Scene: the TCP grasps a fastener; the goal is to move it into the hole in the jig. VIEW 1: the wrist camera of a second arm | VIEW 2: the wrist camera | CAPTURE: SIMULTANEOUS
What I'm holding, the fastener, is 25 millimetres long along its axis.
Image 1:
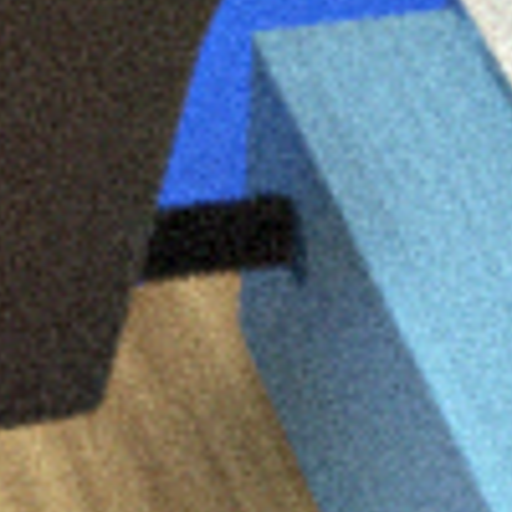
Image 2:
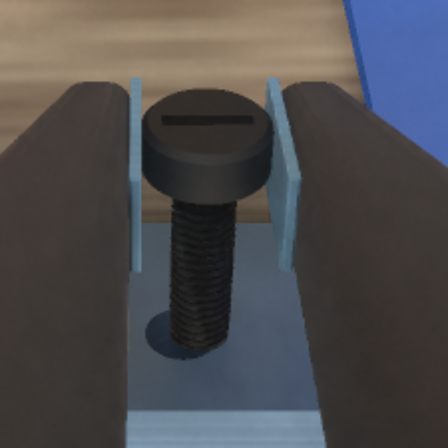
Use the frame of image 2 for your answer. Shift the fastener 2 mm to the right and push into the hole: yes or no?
No. That move goes the wrong way. Shift the fastener 2 mm to the left. Then push it straight in.
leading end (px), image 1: (285, 229)
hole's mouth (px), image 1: (294, 242)
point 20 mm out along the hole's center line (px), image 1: (30, 277)
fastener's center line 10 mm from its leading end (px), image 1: (155, 245)
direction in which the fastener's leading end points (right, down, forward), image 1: [0.96, -0.11, 0.26]
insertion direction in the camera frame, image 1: [0.96, -0.12, 0.25]
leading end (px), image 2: (199, 331)
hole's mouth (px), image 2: (181, 333)
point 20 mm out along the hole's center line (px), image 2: (186, 166)
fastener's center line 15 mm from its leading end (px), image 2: (203, 212)
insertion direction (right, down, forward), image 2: [0.00, 0.82, 0.57]
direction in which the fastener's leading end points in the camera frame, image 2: [0.00, 0.81, 0.59]
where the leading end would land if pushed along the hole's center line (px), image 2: (199, 333)
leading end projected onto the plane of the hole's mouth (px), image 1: (287, 229)
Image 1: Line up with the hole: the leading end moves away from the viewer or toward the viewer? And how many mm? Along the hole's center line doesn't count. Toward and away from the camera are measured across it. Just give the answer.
1 mm toward
